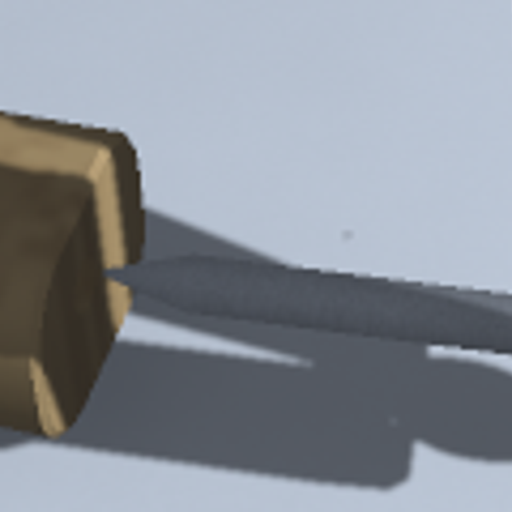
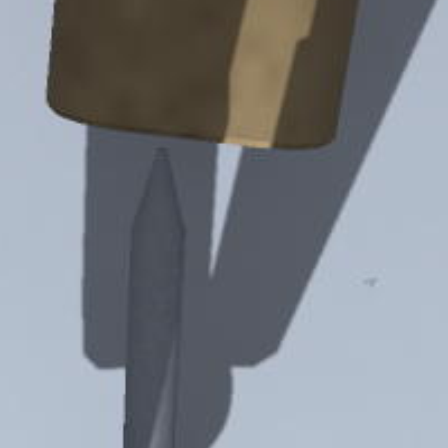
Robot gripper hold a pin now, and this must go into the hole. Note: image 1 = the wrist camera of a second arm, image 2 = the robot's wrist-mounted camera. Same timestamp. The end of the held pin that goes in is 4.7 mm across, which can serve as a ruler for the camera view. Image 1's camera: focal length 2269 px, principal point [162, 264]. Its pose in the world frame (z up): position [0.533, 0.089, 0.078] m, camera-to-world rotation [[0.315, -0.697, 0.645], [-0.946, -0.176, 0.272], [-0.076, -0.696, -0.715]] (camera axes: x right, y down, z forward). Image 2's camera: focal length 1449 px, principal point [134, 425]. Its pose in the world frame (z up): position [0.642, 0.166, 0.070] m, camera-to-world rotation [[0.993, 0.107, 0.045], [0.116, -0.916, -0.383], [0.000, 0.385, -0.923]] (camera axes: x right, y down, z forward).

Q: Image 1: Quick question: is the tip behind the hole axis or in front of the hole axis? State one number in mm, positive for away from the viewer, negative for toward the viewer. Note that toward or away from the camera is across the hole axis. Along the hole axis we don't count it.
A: -1.8
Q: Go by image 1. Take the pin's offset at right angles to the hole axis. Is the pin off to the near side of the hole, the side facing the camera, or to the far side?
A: near
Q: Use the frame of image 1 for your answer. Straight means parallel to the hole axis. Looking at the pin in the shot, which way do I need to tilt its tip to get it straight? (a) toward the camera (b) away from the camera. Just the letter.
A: b
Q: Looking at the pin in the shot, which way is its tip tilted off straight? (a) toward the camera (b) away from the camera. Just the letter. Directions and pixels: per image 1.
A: a
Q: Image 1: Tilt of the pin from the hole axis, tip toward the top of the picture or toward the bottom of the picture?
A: down
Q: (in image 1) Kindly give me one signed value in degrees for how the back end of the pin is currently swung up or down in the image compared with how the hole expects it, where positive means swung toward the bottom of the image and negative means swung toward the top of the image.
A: -3°
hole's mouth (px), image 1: [85, 284]
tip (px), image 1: [105, 272]
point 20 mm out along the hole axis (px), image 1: [326, 330]
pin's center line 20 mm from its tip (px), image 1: [354, 304]
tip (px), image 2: [162, 148]
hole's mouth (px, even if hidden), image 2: [167, 120]
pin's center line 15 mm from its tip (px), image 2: [154, 318]
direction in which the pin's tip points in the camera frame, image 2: [0.04, -0.92, -0.39]
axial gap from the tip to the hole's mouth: 2.0 mm
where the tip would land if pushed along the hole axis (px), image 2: [165, 124]
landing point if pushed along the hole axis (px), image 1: [81, 268]
